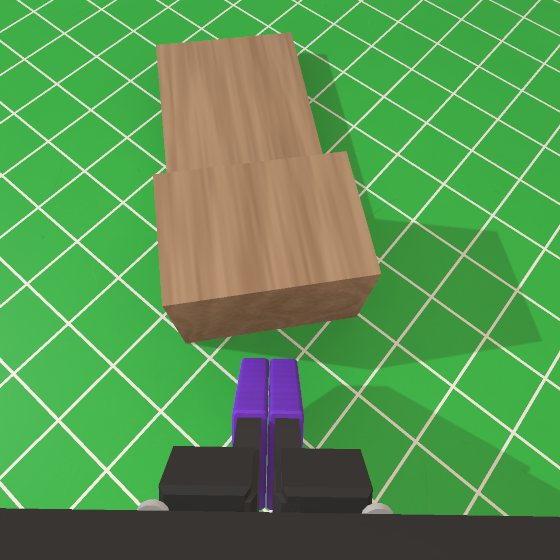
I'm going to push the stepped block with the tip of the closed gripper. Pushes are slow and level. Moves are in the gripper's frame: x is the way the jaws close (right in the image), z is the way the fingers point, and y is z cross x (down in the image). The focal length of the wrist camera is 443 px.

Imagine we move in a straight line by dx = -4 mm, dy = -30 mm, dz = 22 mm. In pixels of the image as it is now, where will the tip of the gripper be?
[258, 279]

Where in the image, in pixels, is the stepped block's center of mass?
[252, 198]

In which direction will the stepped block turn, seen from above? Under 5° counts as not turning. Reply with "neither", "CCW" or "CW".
neither
